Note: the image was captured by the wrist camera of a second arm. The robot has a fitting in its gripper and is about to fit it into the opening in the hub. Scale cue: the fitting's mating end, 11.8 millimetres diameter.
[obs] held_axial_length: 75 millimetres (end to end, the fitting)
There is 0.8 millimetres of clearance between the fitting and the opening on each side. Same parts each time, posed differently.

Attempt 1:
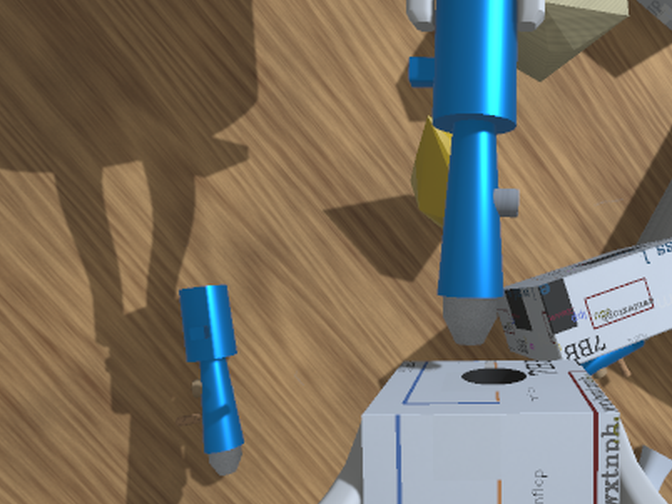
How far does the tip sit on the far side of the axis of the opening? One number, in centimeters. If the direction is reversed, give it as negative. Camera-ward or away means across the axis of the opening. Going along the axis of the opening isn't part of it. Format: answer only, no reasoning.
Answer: 0.26
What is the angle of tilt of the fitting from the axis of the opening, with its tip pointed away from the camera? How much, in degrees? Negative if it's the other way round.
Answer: -0.7
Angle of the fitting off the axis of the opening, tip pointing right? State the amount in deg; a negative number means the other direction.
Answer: -2.0
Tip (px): [469, 342]

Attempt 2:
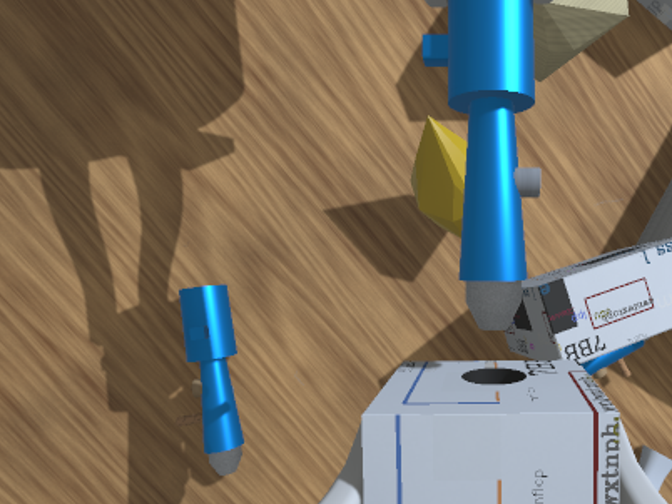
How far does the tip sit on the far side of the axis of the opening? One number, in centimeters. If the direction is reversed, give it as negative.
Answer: 0.00
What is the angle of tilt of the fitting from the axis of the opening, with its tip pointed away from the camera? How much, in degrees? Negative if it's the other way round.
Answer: 0.0
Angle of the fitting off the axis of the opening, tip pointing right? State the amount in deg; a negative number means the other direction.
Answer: 0.0
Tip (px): [493, 328]

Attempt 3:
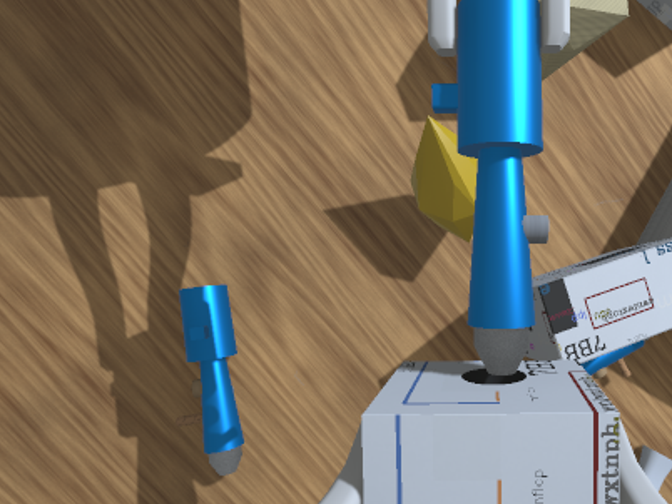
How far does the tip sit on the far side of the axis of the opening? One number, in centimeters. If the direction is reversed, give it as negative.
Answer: 0.04
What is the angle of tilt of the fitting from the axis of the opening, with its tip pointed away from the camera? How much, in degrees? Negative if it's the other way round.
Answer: -0.2
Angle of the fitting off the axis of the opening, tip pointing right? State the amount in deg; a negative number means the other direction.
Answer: 0.0
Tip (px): [501, 371]

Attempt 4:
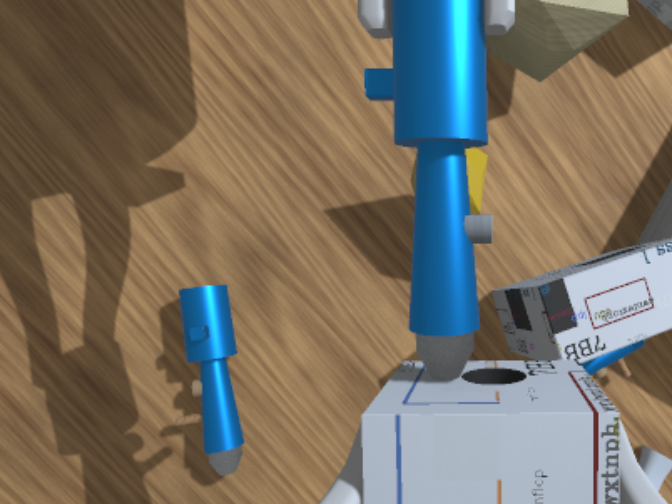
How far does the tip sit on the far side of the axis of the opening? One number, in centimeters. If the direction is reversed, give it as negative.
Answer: -0.26
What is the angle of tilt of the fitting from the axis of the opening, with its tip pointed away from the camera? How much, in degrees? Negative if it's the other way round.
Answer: 5.2
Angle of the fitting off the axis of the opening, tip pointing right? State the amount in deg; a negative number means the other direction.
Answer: -0.2
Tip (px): [445, 375]

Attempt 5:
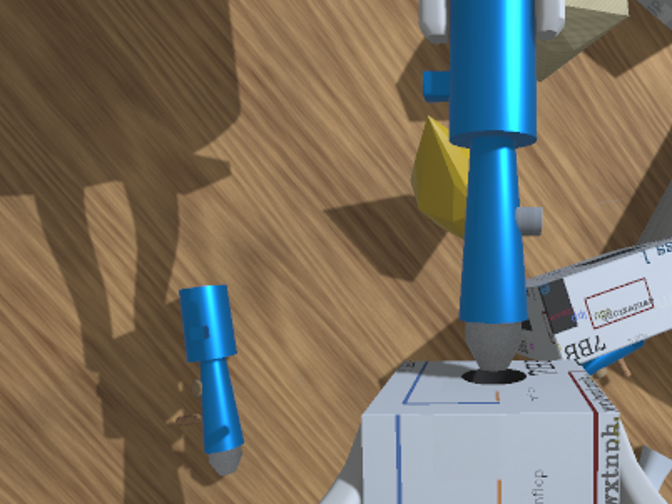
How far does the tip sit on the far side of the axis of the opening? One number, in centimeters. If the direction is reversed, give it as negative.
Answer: -0.19
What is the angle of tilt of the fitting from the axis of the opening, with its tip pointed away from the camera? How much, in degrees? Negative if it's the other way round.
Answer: 0.1
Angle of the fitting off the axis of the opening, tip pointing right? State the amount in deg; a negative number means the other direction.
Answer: -0.3
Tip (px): [493, 367]

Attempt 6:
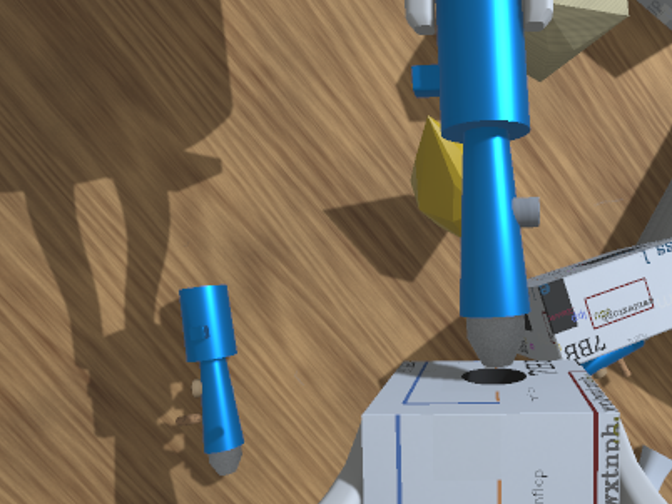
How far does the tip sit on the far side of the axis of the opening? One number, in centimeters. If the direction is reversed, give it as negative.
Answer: -0.45
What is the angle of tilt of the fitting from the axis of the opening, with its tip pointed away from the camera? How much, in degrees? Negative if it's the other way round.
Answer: -1.4
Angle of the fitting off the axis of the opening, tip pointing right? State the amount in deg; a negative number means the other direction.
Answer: 2.4
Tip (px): [497, 364]

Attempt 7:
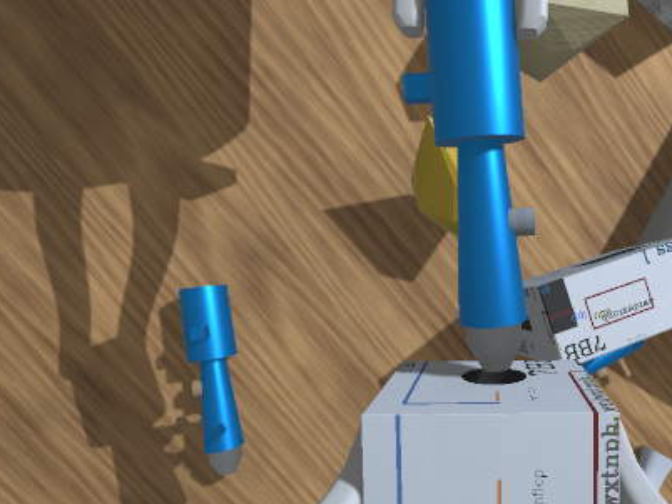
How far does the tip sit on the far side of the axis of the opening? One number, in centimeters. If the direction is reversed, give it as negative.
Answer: -0.02
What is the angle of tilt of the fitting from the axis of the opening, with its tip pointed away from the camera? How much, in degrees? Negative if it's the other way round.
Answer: 5.3
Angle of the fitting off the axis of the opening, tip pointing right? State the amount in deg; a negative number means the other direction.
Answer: 3.5
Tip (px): [496, 367]

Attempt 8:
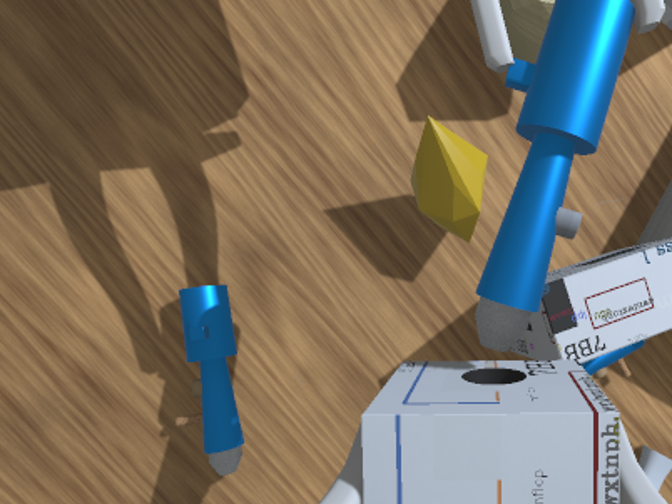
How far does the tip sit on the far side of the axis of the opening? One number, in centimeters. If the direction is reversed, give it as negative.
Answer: 0.35
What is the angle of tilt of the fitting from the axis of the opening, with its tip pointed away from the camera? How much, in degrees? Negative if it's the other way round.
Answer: 0.0
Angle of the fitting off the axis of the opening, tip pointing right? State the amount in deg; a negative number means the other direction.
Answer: -17.1
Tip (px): [493, 347]
